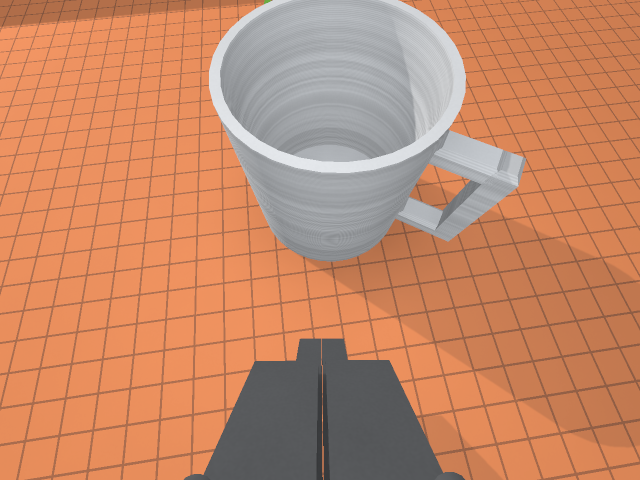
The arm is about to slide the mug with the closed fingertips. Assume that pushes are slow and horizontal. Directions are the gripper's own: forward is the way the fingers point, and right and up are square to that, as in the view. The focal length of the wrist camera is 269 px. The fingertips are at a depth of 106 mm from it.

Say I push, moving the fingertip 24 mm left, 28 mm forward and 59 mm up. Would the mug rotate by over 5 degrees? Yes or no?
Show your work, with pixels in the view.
The push goes from (321, 351) to (270, 204).
In the view, it goes mostly up.
The center of mass is at (342, 166). Projected to the push's height, it's at (341, 172).
The push's line passes left of the center of mass.
Pushing up, left of the center of mass, turns it clockwise.
Answer: Yes
